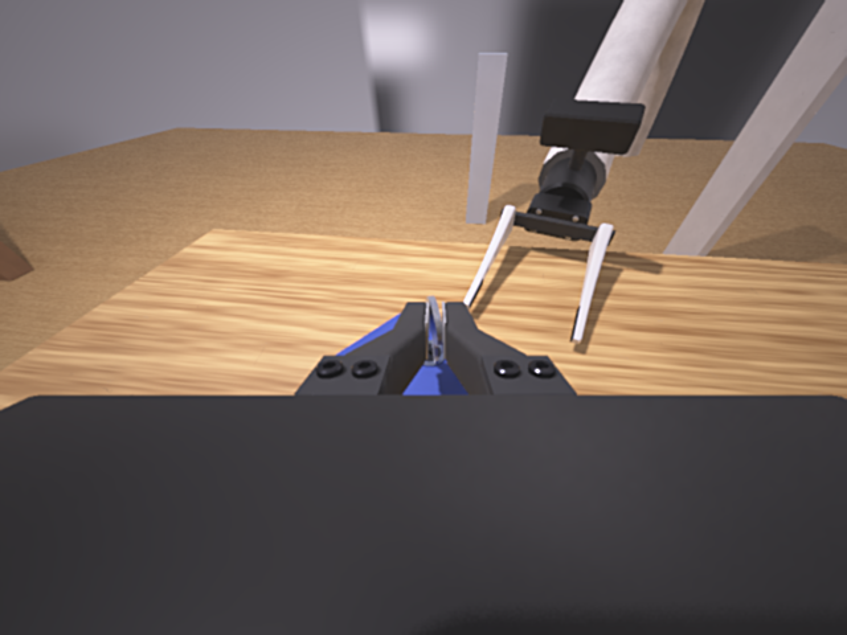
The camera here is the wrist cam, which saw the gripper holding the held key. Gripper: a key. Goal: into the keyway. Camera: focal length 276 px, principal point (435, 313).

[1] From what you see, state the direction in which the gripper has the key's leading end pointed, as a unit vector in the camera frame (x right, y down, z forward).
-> [0.03, 0.71, 0.70]
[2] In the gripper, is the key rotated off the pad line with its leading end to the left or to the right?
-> right
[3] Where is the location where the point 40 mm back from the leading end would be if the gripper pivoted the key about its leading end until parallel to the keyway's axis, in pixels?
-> (436, 306)
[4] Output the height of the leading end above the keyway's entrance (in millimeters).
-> 1.2 mm
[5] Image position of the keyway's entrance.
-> (429, 352)
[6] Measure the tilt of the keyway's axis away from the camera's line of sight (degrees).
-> 39 degrees
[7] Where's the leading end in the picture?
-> (436, 362)
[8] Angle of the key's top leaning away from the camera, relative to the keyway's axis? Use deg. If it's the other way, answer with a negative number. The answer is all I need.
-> -1
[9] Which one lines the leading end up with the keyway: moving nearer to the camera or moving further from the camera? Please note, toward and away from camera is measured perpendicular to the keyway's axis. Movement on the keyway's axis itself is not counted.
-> further
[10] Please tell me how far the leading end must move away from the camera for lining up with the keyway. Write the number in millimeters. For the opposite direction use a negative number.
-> 7.8
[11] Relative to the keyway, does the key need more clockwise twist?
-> No.
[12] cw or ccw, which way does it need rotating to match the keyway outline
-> ccw
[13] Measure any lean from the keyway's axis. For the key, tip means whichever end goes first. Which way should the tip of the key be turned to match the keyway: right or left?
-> Left
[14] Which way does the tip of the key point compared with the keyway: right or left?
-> Right
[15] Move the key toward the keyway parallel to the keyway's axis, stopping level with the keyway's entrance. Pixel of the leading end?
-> (436, 363)
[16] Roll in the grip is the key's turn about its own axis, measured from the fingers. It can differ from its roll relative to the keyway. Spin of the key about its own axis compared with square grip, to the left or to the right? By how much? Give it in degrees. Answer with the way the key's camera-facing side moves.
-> Can't tell exactly from this view: somewhere between 0 degrees and 33 degrees right. A closer look or another angle would help.
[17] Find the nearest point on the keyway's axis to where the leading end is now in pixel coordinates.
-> (429, 350)
